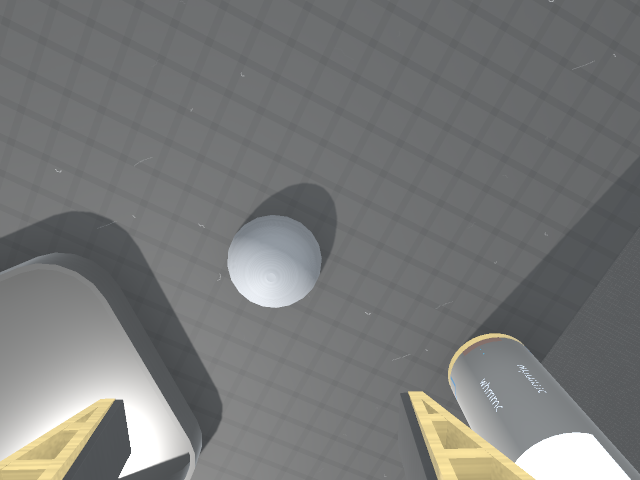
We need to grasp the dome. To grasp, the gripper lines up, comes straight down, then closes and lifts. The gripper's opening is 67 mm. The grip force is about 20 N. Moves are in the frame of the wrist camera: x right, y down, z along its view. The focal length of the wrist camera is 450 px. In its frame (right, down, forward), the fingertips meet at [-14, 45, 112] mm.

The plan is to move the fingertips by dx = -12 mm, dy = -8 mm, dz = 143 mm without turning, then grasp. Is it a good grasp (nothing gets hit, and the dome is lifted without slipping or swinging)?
No.

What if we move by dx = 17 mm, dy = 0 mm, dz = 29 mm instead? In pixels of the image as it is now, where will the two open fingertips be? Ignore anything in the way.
[223, 387] and [438, 382]

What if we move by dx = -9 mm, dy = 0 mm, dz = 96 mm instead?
[198, 339] and [343, 336]

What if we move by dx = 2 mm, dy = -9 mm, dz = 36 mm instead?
[181, 353] and [386, 348]

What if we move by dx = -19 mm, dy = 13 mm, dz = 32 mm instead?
[109, 424] and [320, 418]
